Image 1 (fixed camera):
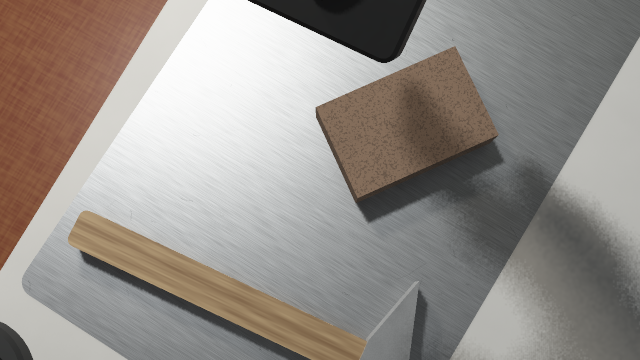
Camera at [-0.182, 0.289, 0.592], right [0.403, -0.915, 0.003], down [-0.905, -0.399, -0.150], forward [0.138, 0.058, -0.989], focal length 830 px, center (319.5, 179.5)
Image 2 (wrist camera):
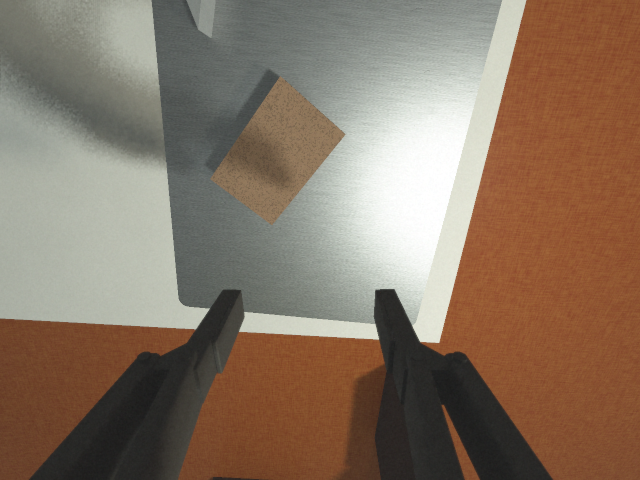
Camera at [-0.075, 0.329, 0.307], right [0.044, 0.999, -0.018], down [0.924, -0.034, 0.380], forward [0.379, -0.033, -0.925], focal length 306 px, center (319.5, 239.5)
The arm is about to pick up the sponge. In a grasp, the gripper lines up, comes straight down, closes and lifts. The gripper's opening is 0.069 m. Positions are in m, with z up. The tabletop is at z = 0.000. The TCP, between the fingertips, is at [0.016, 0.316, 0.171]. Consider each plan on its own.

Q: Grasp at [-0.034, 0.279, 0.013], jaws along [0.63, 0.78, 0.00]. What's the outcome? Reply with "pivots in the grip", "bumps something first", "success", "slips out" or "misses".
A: bumps something first

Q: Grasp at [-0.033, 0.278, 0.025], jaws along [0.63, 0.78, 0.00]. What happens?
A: A finger hits the sponge on the way in.

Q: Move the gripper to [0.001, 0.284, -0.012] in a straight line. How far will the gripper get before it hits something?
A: About 0.145 m
